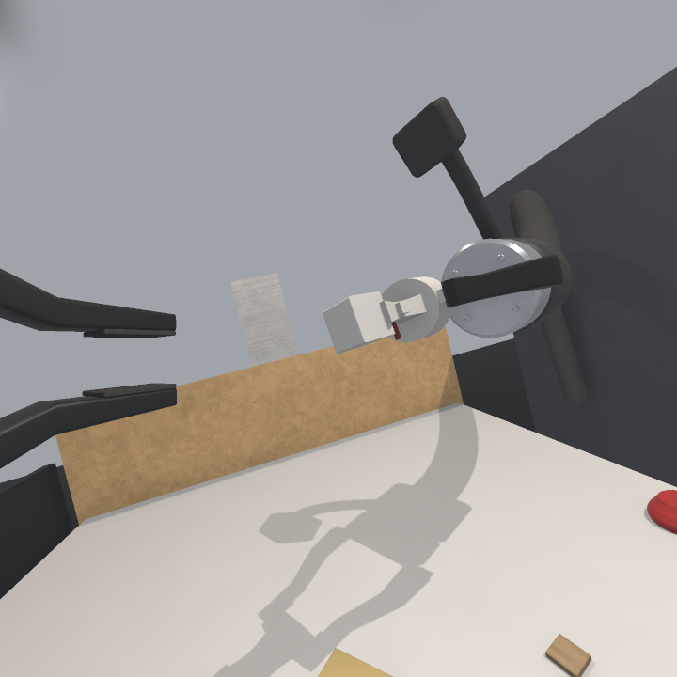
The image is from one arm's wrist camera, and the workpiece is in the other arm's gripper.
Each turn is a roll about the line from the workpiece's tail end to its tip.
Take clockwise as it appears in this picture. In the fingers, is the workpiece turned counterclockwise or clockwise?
Counterclockwise
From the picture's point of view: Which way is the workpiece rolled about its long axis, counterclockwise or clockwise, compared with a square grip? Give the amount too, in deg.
7 deg counterclockwise
